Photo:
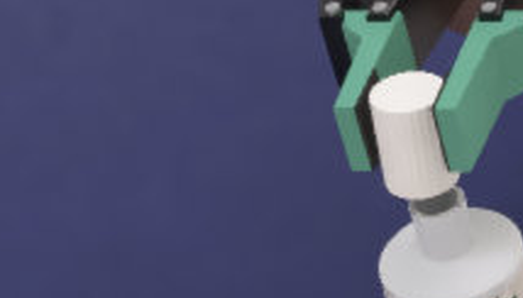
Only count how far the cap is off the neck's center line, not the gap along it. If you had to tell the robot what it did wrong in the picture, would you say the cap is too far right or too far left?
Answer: I'd say it's too far left.
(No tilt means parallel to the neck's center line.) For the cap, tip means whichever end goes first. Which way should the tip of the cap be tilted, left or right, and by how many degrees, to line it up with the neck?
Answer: Right, 4 degrees
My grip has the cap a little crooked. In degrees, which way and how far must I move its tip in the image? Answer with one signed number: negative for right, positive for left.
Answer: -4°
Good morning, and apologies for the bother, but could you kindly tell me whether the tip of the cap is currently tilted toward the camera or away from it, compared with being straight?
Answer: Toward
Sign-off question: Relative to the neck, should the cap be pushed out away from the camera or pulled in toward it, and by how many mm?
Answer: In toward the camera, 3 mm
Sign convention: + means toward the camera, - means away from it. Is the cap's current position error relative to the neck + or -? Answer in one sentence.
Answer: The error is -.
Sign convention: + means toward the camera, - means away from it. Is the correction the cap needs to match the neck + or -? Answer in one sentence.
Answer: The correction is +.
